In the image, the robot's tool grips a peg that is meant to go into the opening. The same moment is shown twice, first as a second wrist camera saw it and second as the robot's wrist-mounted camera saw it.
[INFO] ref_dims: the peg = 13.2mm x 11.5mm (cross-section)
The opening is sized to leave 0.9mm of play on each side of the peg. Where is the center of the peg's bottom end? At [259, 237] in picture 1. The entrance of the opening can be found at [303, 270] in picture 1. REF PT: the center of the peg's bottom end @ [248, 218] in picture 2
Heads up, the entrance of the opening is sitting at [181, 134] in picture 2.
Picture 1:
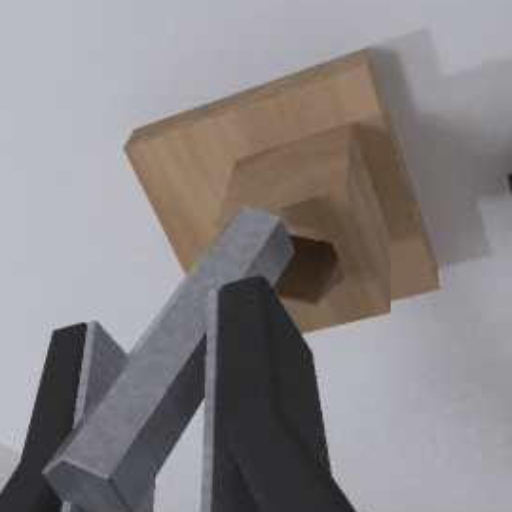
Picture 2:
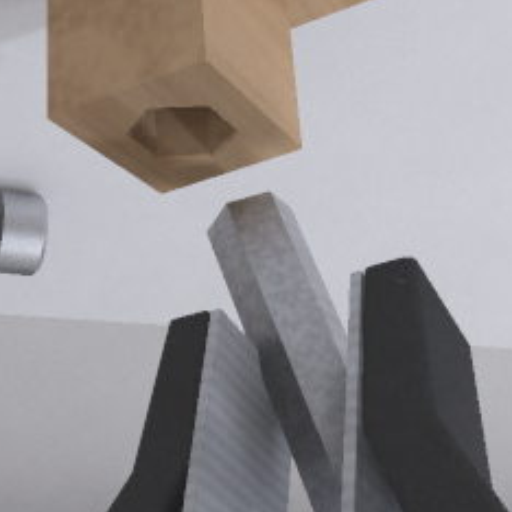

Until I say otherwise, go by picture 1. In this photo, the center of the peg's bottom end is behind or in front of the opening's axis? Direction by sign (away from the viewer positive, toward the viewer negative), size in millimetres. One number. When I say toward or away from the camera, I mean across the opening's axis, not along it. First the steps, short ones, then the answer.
Picture 1: tip at [259, 237], opening at [303, 270]
Picture 2: tip at [248, 218], opening at [181, 134]
Let g be the gap along the axis, d the offset away from picture 1's camera, and s the offset to the right in picture 1
s ≈ -8.7 mm
In picture 1 it looks -4.7 mm out along the axis: 0.53 g + 0.85 d + 0.04 s = -4.7
In picture 2 it looks 12.5 mm out along the axis: 0.86 g - 0.51 d + 0.02 s = 12.5
Solving: g = 8.5 mm, d = -10.4 mm
Answer: -10.4
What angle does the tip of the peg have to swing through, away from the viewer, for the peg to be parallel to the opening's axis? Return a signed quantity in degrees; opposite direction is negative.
+9
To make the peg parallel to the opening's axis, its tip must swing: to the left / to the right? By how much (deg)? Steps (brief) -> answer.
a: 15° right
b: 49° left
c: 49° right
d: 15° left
Tip at [259, 237]
50 mm back along its center line: [114, 452]
If it were straight, that would be at [212, 440]
The difference has a component of 99.3 px to the left
At about 7.86 px/mm, that's 99.3 / 7.86 = 12.6 mm
Its rear end leans asin(12.6 / 50) = 15° that way, so its tip points to the right
Answer: d
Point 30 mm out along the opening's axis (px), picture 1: [289, 373]
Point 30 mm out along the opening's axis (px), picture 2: [192, 336]
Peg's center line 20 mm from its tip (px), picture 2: [294, 330]
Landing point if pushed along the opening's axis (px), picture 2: [244, 167]
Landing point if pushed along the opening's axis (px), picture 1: [264, 213]
